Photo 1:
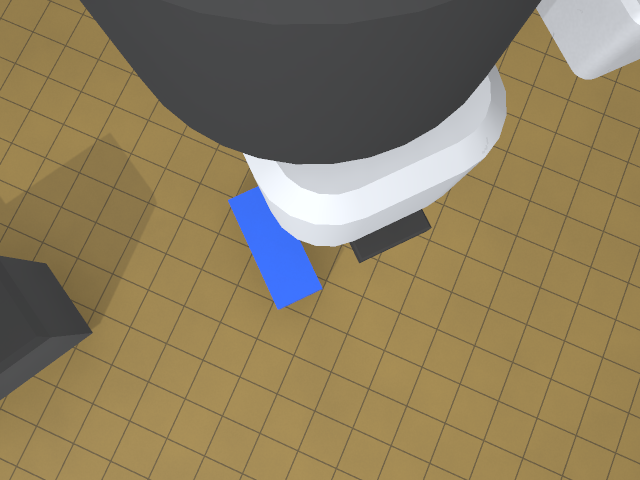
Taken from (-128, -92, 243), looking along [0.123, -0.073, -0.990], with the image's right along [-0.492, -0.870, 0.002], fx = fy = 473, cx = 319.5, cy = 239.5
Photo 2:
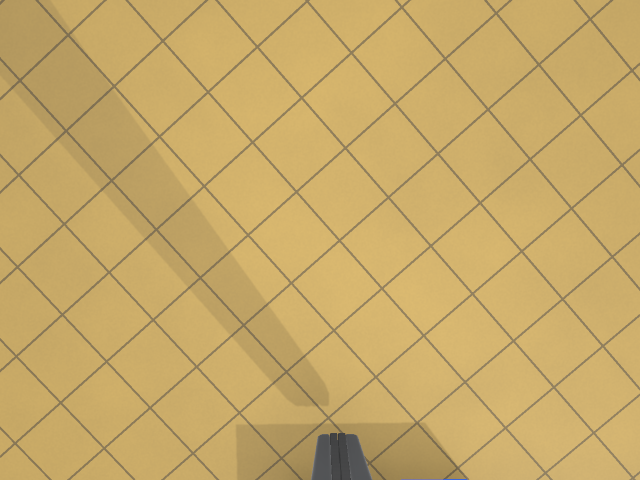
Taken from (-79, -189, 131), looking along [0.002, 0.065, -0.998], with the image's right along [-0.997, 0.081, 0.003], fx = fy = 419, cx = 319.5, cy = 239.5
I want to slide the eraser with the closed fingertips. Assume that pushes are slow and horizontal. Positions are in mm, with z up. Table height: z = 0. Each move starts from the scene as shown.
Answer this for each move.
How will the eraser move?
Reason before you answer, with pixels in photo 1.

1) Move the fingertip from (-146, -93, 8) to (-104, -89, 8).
Center of mass: (275, 245)
Path: (339, 339) to (290, 268)
The line of the push goes through the center of mass.
That leaves almost no lever to turn it.
Answer: It slides along with almost no turn.

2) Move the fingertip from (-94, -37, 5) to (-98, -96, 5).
Center of mass: (275, 245)
Path: (188, 303) to (297, 252)
Looking along the push, its line passes 8 mm right of the center of mass.
Pushing on the right turns it counterclockwise.
Answer: It slides, and turns counterclockwise by about 25° (seen from above).
